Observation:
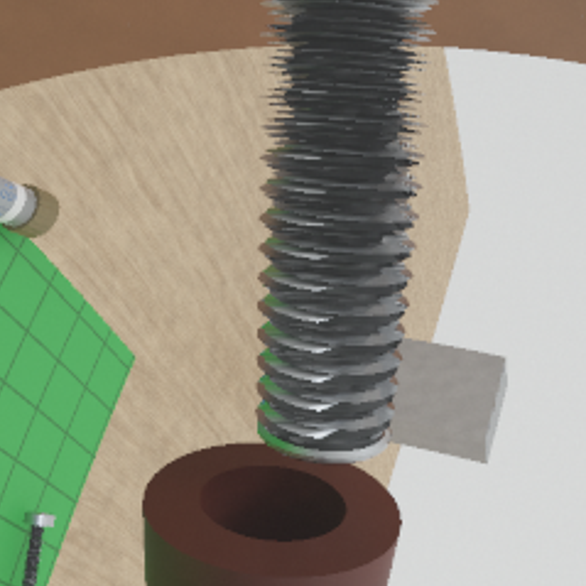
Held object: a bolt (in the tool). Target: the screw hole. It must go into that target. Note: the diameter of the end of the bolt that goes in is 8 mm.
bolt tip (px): (323, 434)
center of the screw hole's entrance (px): (273, 500)
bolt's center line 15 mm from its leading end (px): (340, 184)
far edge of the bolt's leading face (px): (324, 407)
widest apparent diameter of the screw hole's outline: 147 px
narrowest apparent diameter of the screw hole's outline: 75 px
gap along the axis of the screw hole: 3.2 mm
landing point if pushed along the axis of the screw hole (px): (316, 480)

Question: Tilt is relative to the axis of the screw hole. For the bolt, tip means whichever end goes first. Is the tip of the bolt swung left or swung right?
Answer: It's swung right.

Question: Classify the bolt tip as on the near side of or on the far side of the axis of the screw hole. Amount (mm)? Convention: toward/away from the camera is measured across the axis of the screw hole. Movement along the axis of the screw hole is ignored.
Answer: 3.0 mm to the far side

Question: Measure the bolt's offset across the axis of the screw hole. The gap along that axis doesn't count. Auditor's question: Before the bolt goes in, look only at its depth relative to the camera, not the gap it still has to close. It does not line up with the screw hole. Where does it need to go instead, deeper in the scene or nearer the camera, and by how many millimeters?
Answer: Nearer the camera, 3.0 mm
